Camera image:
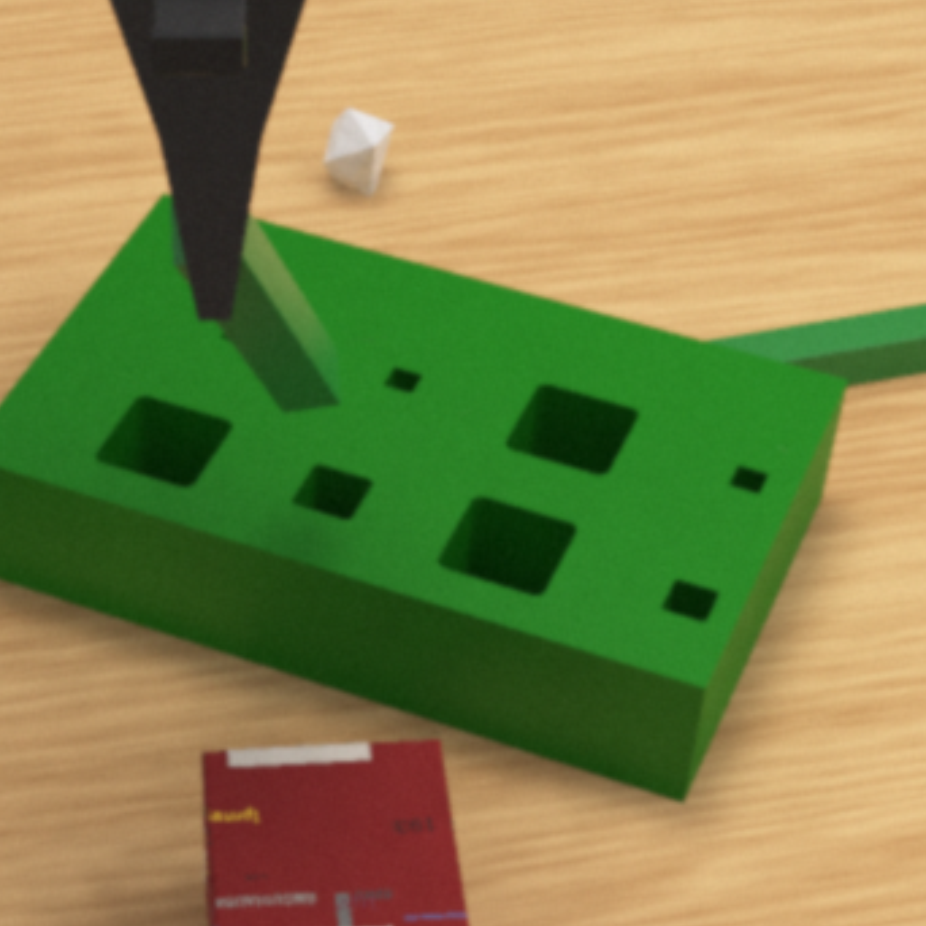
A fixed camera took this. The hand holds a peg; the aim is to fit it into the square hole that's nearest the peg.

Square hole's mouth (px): (332, 491)
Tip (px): (309, 380)
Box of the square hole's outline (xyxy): [289, 462, 375, 521]
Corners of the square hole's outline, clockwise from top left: (315, 462), (375, 480), (349, 521), (289, 503)
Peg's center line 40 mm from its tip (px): (253, 298)
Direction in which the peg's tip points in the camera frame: [0.27, 0.20, 0.94]
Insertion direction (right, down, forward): [0.01, 0.65, 0.76]
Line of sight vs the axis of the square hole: 47.2°
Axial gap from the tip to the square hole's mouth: 32.5 mm
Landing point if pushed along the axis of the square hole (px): (307, 510)
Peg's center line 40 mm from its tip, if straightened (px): (313, 201)
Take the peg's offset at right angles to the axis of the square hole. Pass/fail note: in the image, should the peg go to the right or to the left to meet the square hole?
To the right
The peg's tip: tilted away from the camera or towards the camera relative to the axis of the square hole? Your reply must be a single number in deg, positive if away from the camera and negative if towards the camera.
+29.2
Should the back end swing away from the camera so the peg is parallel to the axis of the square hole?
Yes
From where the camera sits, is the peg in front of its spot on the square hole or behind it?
in front
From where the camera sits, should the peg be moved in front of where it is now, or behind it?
behind
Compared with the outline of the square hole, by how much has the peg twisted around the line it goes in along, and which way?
Anticlockwise, 23.6°.
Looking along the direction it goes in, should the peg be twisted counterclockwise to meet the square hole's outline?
No.
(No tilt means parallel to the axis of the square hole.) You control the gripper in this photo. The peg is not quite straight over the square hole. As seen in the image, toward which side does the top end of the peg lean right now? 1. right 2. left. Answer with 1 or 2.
2
